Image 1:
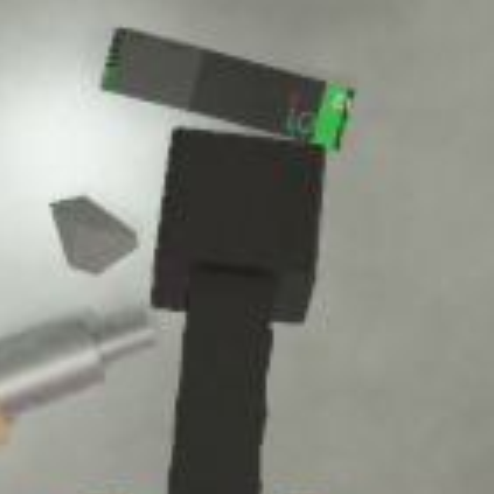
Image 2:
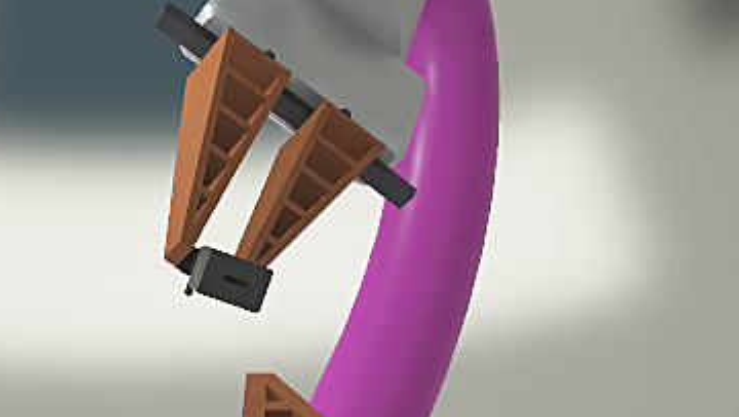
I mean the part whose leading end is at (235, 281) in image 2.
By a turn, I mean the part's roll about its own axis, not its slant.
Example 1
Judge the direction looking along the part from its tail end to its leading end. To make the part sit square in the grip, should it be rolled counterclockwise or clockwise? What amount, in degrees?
Counterclockwise, 15°
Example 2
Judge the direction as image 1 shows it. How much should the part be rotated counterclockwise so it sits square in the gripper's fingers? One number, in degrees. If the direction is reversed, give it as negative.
15
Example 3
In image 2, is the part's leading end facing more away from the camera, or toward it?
Toward
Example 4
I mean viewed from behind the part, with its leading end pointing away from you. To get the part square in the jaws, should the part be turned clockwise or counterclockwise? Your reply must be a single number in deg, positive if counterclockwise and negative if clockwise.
15
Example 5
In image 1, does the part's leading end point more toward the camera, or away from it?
Away
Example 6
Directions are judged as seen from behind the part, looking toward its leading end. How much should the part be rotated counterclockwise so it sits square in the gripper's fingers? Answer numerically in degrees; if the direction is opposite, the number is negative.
15
